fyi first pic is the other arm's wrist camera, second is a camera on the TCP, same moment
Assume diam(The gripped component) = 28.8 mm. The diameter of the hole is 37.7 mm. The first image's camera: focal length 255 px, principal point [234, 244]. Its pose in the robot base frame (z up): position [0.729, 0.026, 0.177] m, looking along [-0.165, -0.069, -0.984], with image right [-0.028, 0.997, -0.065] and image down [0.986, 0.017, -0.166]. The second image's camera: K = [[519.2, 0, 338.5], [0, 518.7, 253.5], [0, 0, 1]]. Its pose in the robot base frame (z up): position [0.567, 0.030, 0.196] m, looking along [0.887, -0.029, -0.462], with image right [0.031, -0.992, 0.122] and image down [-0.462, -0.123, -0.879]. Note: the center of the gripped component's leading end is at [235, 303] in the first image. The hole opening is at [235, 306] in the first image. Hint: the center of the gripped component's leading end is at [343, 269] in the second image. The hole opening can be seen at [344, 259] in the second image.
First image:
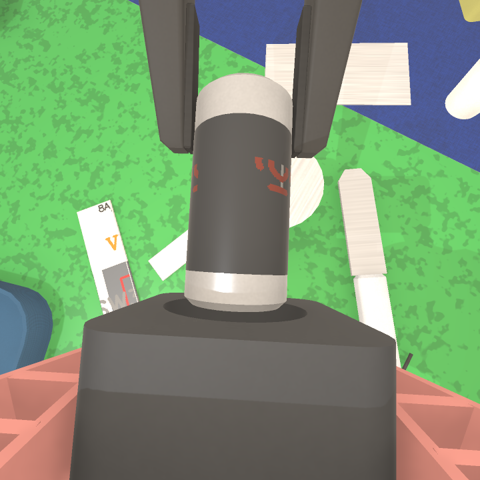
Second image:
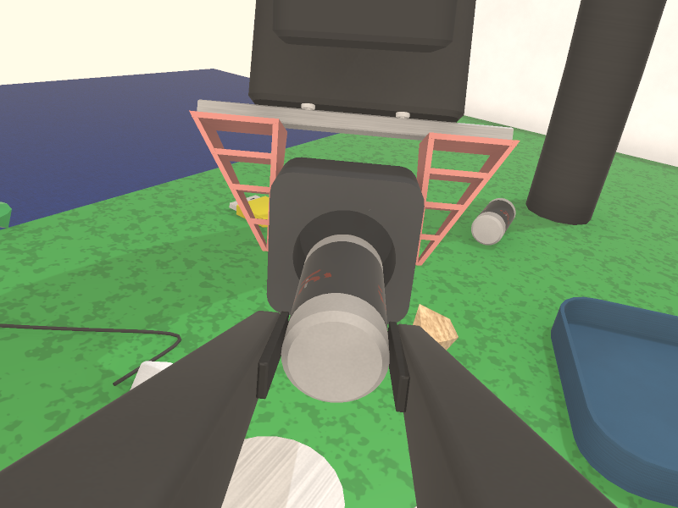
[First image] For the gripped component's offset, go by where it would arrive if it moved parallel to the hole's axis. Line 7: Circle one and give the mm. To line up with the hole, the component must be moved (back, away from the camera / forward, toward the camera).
Forward, toward the camera, 3.8 mm

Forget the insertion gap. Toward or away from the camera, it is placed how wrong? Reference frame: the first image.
Too far away from the camera

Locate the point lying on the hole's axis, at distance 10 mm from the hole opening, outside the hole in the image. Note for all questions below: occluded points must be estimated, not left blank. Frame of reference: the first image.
[236, 269]

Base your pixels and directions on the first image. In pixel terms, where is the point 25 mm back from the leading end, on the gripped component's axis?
[239, 217]

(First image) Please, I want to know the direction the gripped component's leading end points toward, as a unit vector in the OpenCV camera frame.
[-0.05, 1.00, -0.08]

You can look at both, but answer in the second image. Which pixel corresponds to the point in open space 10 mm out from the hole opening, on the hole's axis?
[343, 270]

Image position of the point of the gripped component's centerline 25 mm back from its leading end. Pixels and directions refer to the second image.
[340, 300]

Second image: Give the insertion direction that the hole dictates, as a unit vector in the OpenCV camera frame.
[0.05, -0.38, 0.92]

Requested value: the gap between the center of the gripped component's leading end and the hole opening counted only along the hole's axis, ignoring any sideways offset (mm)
0.2

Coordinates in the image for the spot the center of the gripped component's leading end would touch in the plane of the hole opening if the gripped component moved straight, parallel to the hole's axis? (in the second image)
[343, 268]

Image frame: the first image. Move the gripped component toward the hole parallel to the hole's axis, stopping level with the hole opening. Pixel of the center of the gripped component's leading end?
[234, 304]

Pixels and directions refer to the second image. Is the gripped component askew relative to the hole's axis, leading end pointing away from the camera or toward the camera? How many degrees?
0°

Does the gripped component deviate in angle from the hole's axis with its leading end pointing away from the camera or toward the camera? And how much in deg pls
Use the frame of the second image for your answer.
0°

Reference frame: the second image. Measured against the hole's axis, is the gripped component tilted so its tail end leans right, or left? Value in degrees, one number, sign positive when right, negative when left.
0
